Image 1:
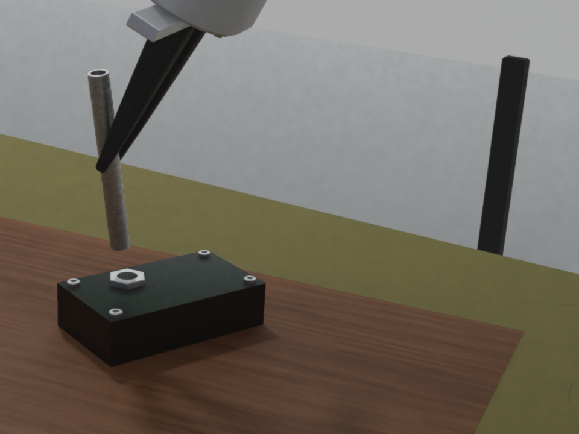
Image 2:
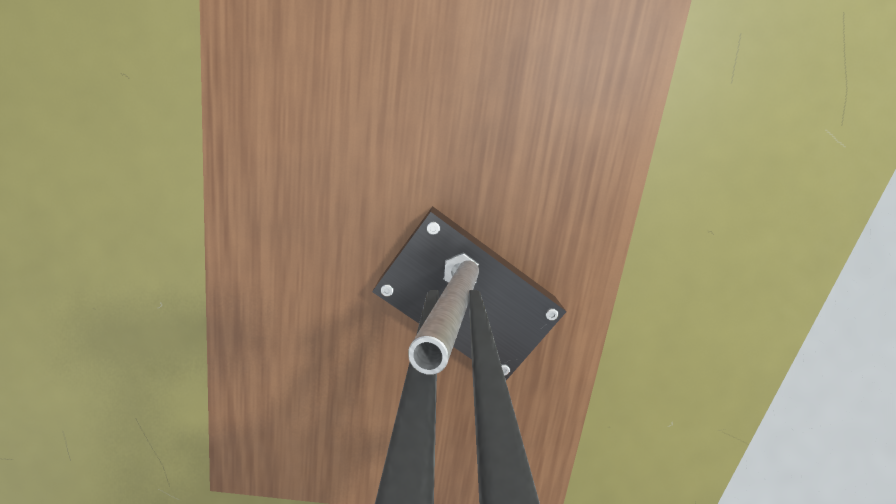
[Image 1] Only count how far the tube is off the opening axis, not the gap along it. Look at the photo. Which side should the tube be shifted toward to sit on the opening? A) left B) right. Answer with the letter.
B
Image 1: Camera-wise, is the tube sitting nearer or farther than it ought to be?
farther
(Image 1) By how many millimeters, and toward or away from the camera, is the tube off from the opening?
4.5 mm away from the camera.
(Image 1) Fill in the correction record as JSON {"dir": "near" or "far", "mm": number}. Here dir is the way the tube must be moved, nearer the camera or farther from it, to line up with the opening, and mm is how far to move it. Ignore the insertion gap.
{"dir": "near", "mm": 4.5}
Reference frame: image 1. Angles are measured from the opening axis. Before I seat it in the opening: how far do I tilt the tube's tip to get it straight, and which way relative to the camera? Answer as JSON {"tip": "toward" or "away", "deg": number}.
{"tip": "toward", "deg": 7.1}
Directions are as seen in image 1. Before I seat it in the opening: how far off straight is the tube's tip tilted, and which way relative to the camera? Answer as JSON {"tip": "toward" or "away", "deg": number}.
{"tip": "away", "deg": 7.1}
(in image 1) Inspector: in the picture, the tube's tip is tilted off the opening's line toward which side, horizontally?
Right
